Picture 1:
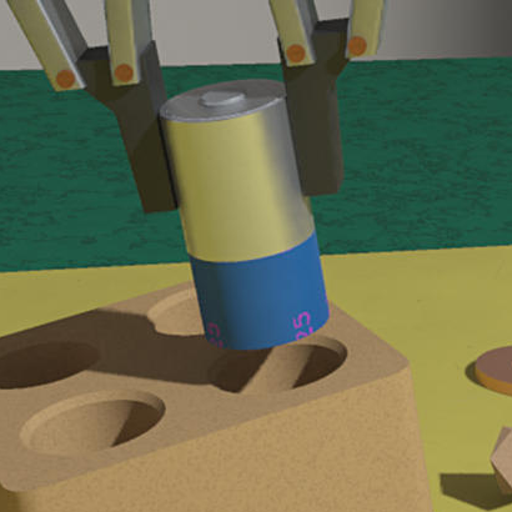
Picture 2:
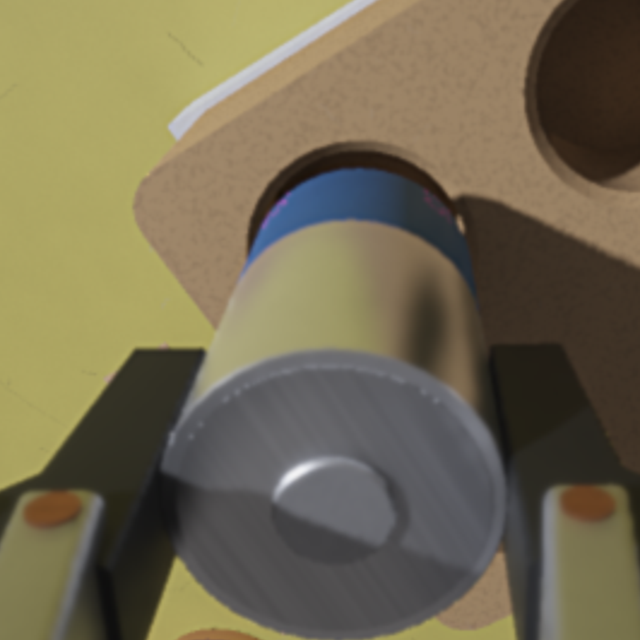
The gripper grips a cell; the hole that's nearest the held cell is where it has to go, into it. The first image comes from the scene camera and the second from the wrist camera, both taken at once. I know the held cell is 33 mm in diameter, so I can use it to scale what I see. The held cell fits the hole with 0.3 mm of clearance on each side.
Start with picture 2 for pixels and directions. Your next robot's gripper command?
Move the cell 1.0 mm to the far side. Then push it straight in.
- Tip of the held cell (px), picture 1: x=267, y=324
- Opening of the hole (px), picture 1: x=277, y=363
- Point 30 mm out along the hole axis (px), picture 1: x=257, y=257
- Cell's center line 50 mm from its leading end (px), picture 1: x=232, y=141
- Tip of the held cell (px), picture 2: x=361, y=275
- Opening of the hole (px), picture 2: x=362, y=255
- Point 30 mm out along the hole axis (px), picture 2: x=353, y=331
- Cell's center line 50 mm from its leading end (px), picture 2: x=341, y=447
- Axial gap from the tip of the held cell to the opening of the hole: 11.6 mm
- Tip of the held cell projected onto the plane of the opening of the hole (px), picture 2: x=364, y=249
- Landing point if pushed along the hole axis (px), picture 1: x=275, y=365
